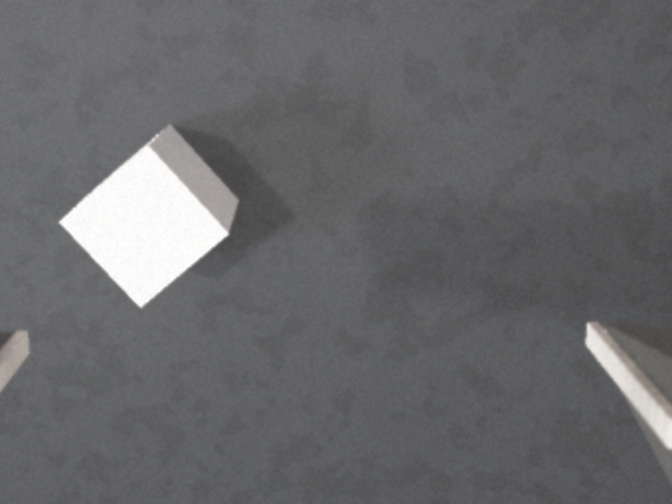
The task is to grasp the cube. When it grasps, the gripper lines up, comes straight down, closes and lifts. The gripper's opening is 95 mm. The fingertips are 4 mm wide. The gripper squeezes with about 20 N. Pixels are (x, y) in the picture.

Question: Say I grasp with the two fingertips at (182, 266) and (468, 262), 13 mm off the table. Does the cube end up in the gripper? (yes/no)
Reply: no
